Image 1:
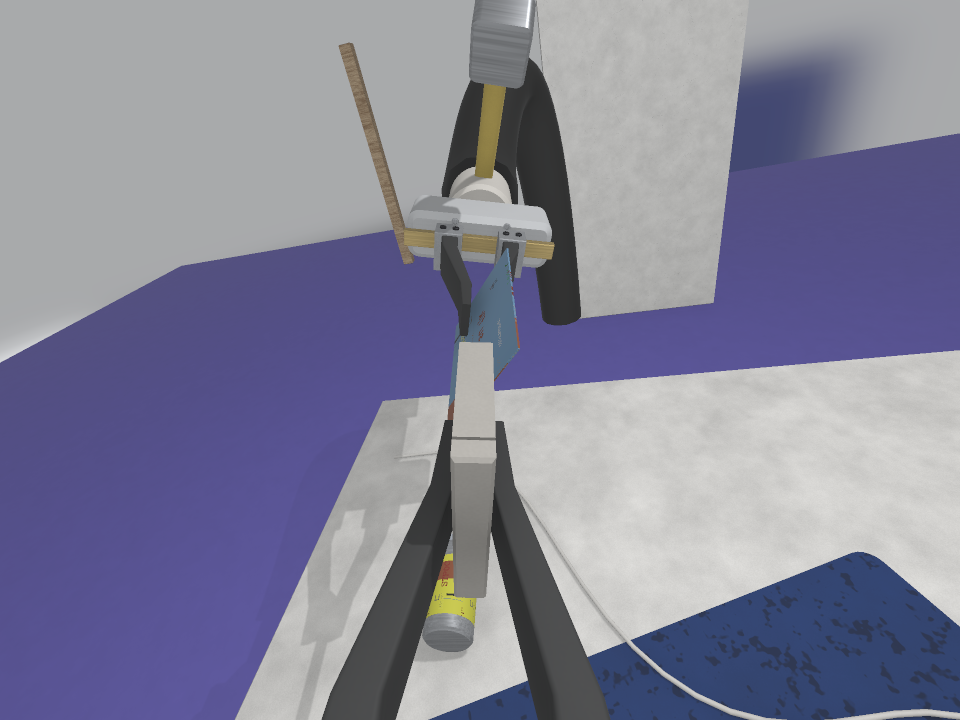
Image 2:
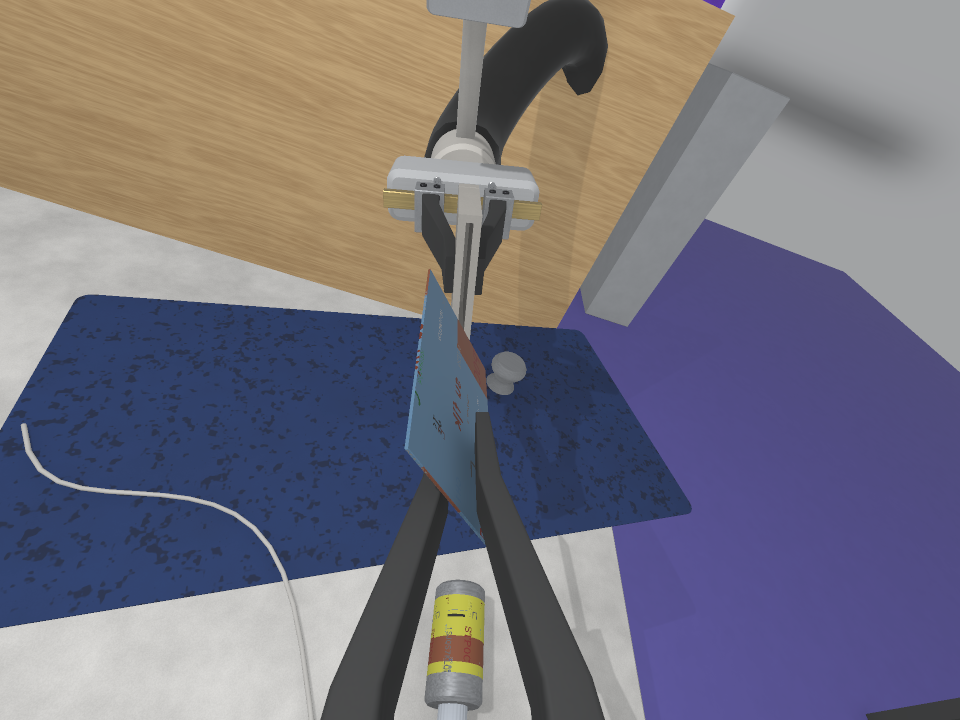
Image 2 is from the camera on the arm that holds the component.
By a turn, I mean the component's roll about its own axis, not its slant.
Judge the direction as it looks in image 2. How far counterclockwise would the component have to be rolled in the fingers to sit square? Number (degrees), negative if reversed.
-24
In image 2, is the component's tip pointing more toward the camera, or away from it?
Away
